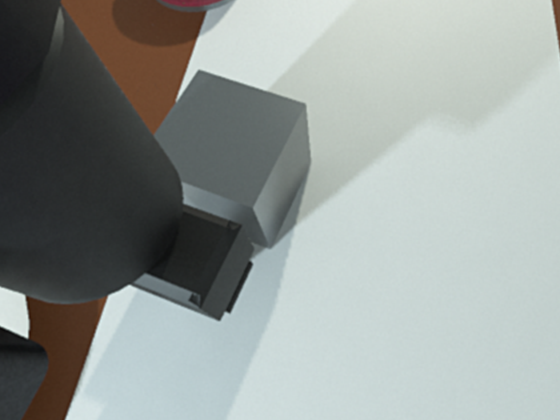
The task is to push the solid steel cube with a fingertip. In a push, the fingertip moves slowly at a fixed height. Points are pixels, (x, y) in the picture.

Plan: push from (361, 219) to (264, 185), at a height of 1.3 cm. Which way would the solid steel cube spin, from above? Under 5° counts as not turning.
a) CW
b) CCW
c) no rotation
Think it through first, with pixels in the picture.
In the picture, it goes mostly left.
The center of mass is at (236, 163). Projected to the push's height, it's at (242, 178).
The push's line passes through the center of mass.
Pushing left, through the center of mass, slides it with almost no turn.
Answer: c
